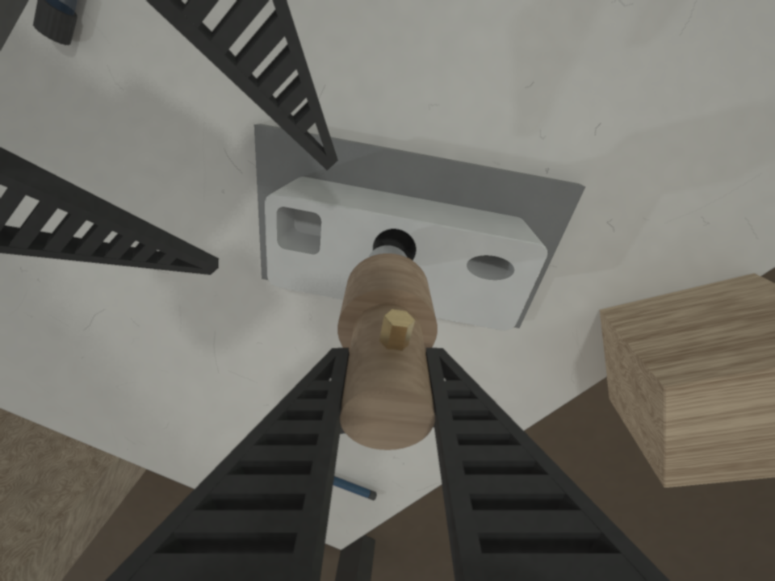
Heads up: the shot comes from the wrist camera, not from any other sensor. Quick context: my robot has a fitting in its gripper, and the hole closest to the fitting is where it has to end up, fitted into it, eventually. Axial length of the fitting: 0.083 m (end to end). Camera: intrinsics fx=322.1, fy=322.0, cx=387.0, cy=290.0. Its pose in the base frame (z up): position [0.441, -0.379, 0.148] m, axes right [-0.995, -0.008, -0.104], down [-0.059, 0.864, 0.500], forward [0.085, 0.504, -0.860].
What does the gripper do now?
Tilt the fitting's tail end 6 degrees left, pivoting on its leading end. Shift the fitting 1.6 mm right and 3.2 mm toward the camera. Then guide it straight in.

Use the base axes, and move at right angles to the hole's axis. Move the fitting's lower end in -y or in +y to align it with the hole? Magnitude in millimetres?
-y, 2.9 mm

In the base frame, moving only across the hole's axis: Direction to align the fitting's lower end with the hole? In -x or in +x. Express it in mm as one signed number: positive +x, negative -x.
-2.2

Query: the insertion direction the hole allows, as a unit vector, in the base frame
[0.00, 0.00, -1.00]

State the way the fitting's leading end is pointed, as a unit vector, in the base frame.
[0.10, 0.00, -0.99]
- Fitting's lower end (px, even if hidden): (387, 264)
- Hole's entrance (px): (394, 249)
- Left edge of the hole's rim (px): (372, 244)
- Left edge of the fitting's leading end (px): (367, 260)
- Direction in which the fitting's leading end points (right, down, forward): [0.00, -0.50, 0.86]
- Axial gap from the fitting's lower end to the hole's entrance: 10.4 mm
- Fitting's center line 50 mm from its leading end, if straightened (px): (371, 331)
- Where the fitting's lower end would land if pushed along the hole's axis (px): (389, 254)
